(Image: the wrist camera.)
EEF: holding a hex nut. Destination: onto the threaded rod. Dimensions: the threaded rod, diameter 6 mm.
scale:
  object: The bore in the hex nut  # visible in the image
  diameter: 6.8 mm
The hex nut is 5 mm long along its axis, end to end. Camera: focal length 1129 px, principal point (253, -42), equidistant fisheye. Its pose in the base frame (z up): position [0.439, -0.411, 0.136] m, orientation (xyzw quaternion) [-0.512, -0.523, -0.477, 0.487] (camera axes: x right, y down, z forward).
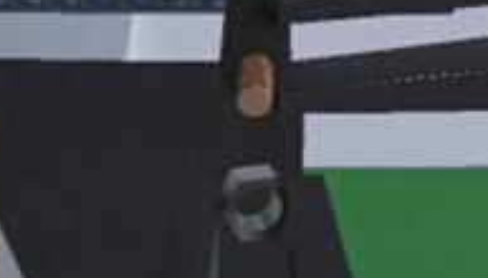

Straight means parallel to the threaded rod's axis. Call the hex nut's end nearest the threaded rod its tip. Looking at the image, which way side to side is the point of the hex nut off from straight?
Left

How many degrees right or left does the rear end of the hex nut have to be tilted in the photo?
15° left.

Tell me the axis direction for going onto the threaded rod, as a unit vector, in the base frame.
[-0.35, 0.93, -0.05]

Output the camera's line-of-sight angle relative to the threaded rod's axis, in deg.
27°

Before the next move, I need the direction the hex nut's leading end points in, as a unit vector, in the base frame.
[-0.22, 0.92, -0.32]

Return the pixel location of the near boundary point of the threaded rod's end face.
(254, 86)

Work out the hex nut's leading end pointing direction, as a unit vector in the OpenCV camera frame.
[-0.25, -0.20, 0.95]

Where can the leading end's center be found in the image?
(250, 195)

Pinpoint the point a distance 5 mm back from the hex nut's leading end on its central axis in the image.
(259, 208)

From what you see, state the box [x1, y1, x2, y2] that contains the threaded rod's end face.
[237, 86, 271, 117]

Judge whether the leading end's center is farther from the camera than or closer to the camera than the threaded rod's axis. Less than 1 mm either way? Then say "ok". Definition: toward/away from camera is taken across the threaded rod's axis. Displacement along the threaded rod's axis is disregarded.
Farther

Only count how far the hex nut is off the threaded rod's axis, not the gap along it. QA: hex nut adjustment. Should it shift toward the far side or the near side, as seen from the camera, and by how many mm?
Near side, 2.6 mm

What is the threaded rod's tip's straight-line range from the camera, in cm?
19.1 cm

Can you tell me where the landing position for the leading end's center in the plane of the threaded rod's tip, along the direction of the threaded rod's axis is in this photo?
(253, 116)

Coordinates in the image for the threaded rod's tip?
(254, 102)

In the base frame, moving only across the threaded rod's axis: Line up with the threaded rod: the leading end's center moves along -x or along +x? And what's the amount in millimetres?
-x, 2.5 mm

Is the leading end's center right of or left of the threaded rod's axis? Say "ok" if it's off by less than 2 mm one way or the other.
ok

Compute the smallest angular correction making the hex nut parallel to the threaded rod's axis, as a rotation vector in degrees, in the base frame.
[15, 6, 7]

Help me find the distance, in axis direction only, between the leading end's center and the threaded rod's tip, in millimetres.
26.0 mm
